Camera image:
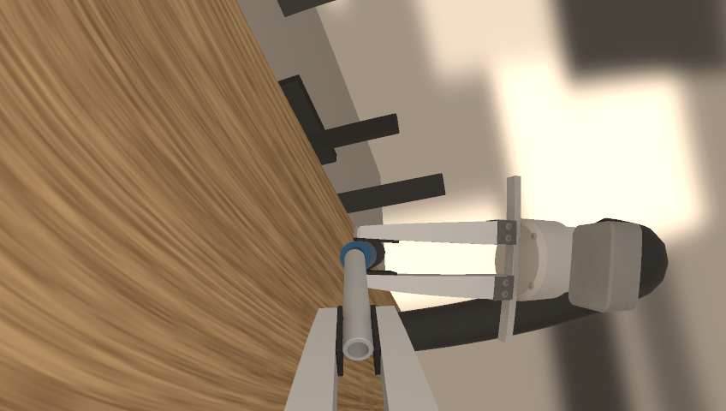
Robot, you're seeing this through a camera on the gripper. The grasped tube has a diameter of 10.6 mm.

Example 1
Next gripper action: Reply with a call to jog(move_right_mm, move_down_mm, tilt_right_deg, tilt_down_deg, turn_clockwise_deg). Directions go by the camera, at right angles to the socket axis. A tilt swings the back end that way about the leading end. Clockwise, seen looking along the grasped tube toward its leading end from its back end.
jog(-2.1, 0.0, -12, -22, 0)
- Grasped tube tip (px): (354,258)
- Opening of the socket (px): (355,257)
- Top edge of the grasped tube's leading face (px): (354,249)
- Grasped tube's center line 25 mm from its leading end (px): (355,281)
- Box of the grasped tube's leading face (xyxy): [344, 249, 364, 267]
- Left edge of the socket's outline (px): (345,256)
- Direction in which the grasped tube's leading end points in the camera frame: [-0.04, -0.27, 0.96]
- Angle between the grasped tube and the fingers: 0°
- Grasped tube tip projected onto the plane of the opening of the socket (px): (358,257)
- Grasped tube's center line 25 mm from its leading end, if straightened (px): (343,261)
